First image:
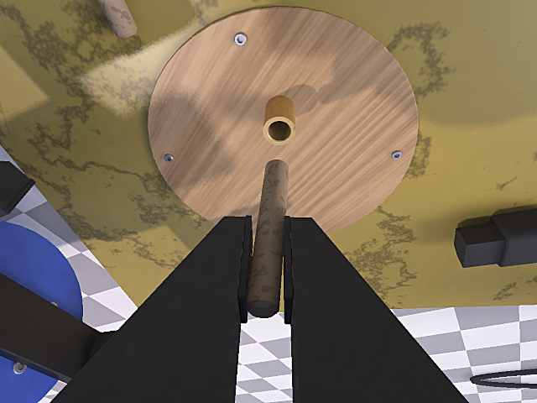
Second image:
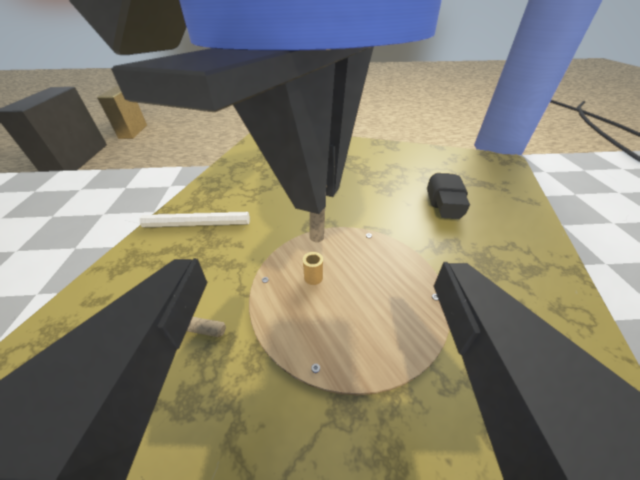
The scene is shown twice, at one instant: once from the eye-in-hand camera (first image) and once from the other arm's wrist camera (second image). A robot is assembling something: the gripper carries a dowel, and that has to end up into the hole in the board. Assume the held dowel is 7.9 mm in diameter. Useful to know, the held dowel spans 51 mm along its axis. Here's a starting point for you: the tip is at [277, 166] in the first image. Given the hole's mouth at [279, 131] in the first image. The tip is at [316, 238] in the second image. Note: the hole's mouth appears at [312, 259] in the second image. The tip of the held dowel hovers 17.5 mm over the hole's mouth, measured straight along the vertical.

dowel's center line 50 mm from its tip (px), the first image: [262, 307]
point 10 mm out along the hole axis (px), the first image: [278, 146]
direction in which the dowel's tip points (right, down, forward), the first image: [0.09, -0.72, 0.69]
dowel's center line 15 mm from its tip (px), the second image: [317, 217]
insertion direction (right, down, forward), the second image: [0.01, 0.72, 0.69]
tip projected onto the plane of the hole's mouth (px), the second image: [317, 260]
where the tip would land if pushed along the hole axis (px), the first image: [278, 138]
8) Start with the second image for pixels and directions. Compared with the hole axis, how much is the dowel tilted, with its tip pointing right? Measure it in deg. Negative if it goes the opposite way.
-1.4
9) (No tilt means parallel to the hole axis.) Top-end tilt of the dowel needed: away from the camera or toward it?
The top end needs tilting 3.2° away from the camera.
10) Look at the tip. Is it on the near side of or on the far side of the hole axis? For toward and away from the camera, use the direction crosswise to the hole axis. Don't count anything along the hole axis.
near side
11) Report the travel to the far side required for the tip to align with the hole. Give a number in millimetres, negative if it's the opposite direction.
1.4
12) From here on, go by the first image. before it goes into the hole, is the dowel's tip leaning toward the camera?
yes
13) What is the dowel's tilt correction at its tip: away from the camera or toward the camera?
The tip needs 2.7° away from the camera.
